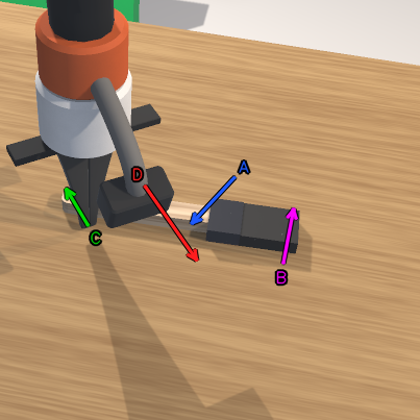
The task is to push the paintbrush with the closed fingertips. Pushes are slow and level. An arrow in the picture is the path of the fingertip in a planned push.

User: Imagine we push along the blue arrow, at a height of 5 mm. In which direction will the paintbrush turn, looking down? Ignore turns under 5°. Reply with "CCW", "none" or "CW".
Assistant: none
